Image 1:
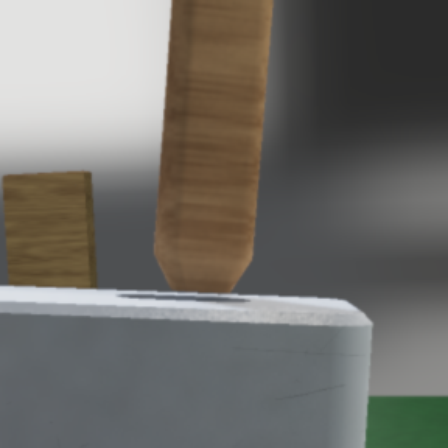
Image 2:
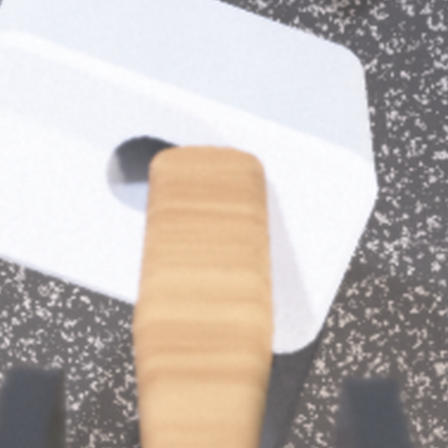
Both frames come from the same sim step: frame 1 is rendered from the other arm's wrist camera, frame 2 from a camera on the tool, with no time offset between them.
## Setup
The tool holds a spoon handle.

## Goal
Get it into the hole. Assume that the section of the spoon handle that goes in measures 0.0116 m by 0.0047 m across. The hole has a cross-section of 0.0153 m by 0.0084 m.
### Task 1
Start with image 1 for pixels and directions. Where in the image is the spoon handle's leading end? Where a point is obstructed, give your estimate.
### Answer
(200, 291)

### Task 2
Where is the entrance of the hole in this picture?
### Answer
(183, 298)

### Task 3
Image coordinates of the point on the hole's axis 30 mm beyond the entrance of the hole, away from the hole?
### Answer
(193, 18)

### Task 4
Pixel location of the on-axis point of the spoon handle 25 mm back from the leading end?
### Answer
(217, 67)

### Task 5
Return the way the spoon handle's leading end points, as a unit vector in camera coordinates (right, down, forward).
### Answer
[-0.07, 0.99, 0.15]

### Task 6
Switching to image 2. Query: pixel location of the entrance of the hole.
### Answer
(177, 185)

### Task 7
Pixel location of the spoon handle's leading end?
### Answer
(208, 158)

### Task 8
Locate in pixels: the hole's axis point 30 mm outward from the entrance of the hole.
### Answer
(156, 309)

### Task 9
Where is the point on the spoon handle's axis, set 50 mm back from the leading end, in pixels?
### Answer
(202, 390)

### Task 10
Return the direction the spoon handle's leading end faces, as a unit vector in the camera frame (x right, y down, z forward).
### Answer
[0.01, -0.37, 0.93]

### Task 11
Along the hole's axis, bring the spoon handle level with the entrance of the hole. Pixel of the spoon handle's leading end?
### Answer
(208, 156)

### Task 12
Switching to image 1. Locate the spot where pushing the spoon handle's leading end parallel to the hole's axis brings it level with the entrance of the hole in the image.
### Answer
(200, 296)

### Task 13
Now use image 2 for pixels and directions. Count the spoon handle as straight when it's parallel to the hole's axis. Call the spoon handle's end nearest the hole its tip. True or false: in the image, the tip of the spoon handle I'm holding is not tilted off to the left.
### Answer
False

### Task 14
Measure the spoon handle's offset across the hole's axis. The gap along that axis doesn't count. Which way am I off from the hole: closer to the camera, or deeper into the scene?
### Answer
Closer to the camera.

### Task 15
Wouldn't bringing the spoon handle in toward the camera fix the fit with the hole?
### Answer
No

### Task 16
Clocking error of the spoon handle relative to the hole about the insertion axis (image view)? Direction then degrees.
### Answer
CCW 19 deg

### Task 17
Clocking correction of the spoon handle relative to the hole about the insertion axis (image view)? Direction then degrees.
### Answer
CW 19 deg
